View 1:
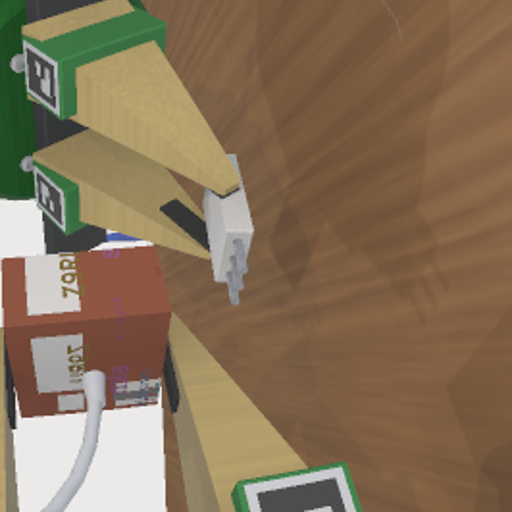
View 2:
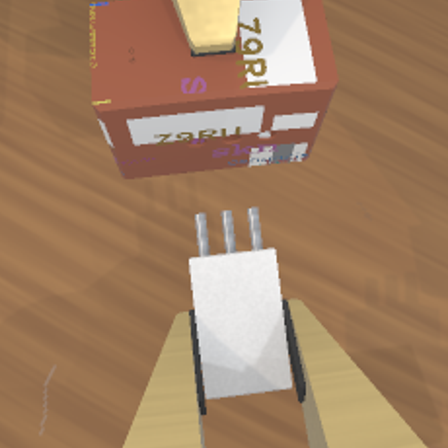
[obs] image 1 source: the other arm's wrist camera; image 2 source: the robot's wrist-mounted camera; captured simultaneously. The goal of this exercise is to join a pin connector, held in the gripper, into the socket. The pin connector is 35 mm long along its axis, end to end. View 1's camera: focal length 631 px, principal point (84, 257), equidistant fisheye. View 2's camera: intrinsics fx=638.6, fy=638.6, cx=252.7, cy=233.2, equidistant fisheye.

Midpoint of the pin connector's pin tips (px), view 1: (239, 287)
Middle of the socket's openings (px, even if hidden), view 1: (83, 309)
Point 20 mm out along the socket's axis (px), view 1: (74, 238)
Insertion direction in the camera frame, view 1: [0.11, 0.73, -0.68]
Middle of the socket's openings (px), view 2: (231, 139)
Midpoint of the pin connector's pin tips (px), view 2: (226, 211)
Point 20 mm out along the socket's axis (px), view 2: (249, 275)
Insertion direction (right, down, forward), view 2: [-0.13, -0.96, 0.23]
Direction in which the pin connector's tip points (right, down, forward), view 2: [-0.12, -0.99, 0.11]
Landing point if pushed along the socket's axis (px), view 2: (225, 204)
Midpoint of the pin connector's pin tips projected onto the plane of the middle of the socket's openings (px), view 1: (241, 292)

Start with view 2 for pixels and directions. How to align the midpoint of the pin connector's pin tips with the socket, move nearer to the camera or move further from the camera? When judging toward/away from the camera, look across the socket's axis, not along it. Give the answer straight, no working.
Nearer

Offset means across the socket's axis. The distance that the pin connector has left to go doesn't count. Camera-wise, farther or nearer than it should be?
Farther

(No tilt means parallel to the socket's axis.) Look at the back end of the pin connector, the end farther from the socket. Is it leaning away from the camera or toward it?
Away

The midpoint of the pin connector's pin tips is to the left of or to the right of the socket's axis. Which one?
Left

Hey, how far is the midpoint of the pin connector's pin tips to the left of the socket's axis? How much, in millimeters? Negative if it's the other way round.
2

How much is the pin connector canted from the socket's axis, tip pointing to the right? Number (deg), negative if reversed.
0.3

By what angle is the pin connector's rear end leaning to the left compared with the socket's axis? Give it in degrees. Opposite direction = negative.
0.3

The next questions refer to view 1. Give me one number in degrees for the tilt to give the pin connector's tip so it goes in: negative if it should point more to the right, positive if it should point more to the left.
-7.1°

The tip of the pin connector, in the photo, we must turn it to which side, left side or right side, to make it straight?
right
